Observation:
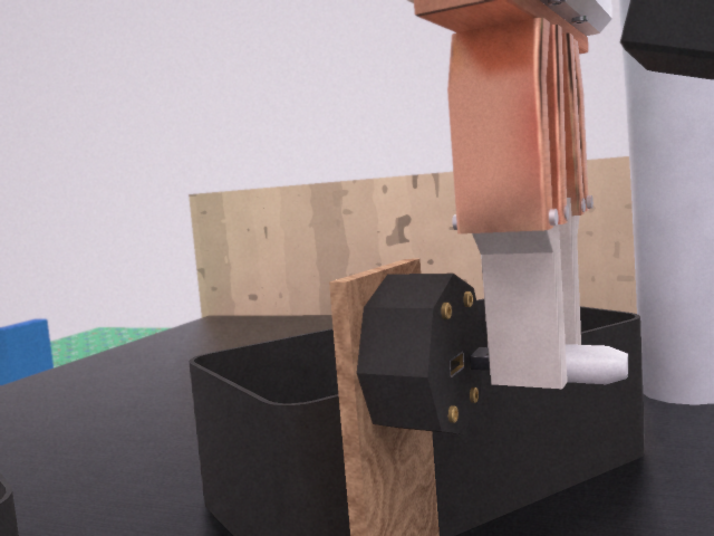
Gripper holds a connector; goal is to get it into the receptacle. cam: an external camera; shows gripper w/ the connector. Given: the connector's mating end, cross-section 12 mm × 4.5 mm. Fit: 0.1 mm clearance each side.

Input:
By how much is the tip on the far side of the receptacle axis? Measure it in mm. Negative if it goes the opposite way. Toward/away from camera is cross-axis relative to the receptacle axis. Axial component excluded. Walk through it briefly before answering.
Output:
Tip at x=474, y=358, receptacle at x=456, y=364
Gap along the axis ≈ 3.5 mm
Pushed straight in, it lands at x=464, y=357
Its miss has a component of 7.4 px farther from the camera
Scale that way ≈ 1.02 px/mm
Offset = 7.4 / 1.02 = 7.3 mm
So: 7.3
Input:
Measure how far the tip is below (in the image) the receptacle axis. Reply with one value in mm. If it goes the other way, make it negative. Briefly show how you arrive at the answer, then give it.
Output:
Tip at x=474, y=358, receptacle at x=456, y=364
Gap along the axis ≈ 3.5 mm
Pushed straight in, it lands at x=464, y=357
Its miss has a component of 7.0 px up in the image
Scale that way ≈ 3.0 px/mm
Offset = 7.0 / 3.0 = 2.3 mm
So: -2.3
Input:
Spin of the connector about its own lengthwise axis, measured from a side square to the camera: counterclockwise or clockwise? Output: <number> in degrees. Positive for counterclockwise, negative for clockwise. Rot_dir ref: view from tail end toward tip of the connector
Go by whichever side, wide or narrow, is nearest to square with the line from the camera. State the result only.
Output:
17
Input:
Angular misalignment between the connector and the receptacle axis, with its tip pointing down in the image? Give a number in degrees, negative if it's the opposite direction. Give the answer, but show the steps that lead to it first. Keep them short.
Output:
Tip at x=474, y=358
30 mm back along its center line: x=566, y=362
If it were straight, that would be at x=564, y=362
The difference has a component of 0.5 px down in the image
At about 3.16 px/mm, that's 0.5 / 3.16 = 0.2 mm
Its tail end leans asin(0.2 / 30) = 0° that way
So: 0
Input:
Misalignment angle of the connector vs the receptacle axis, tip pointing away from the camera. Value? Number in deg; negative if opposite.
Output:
-4
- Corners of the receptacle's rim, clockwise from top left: x=449, y=361, x=462, y=352, x=463, y=366, x=450, y=376
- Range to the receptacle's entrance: 23.4 cm
